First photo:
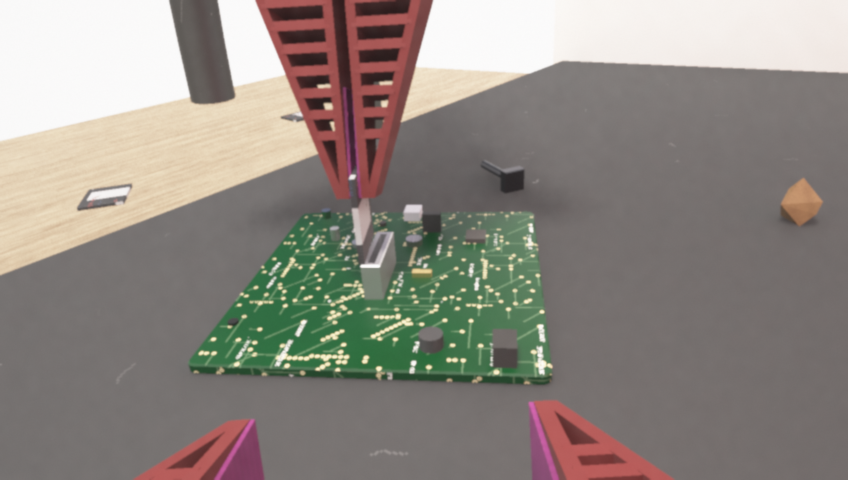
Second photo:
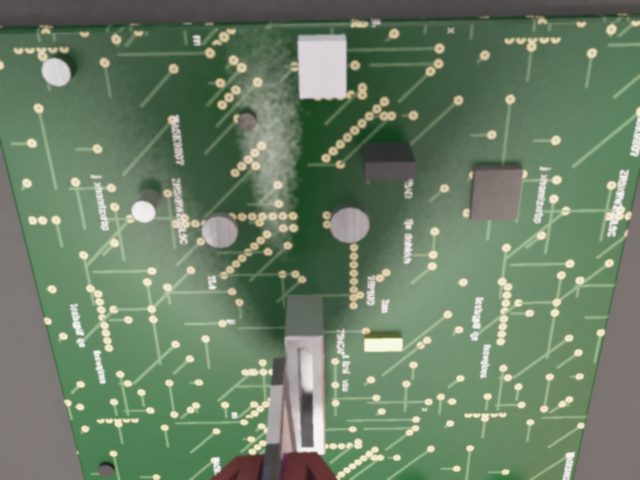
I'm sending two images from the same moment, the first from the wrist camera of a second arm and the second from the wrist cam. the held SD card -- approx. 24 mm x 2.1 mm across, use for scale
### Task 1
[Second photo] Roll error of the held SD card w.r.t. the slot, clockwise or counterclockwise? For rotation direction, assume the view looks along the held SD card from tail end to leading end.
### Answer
counterclockwise
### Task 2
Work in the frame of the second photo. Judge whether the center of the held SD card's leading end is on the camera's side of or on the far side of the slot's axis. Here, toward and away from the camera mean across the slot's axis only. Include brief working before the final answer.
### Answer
The second photo: leading end at [286, 407], slot at [306, 399]
The first photo: leading end at [366, 249], slot at [377, 247]
Let g be the gap along the axis, d the offset away from the second photo's camera, and s the offset to the right in the second photo
s ≈ -3.7 mm
In the second photo it looks 1.5 mm out along the axis: 0.66 g + 0.75 d + 0.02 s = 1.5
In the first photo it looks -0.2 mm out along the axis: 0.9 g - 0.42 d - 0.13 s = -0.2
Solving: g = 0.2 mm, d = 2.0 mm
Answer: far side
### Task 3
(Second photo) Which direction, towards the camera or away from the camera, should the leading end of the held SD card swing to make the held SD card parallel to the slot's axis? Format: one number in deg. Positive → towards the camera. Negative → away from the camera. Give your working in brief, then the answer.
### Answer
If it were straight, the held SD card would be seen about 42° from end-on
It's seen about 42° from end-on
Its tail end leans 42 - 42 = 0°
Answer: 0
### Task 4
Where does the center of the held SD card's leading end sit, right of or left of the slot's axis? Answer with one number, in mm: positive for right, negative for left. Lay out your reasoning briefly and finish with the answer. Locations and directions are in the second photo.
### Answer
Leading end at [286, 407], slot at [306, 399]
Gap along the axis ≈ 0.1 mm
Pushed straight in, it lands at [286, 406]
Its miss has a component of 19.8 px left
Scale that way ≈ 5.29 px/mm
Offset = 19.8 / 5.29 = 3.7 mm
Answer: -3.7
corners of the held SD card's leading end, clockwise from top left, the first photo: [368, 235], [373, 235], [364, 264], [358, 264]
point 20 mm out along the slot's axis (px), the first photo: [372, 197]
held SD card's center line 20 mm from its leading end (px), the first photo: [361, 199]
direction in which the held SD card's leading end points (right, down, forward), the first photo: [0.06, 0.90, 0.43]
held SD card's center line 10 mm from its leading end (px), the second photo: [283, 446]
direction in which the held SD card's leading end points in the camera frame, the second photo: [0.00, -0.48, 0.88]
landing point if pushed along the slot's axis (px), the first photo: [366, 249]
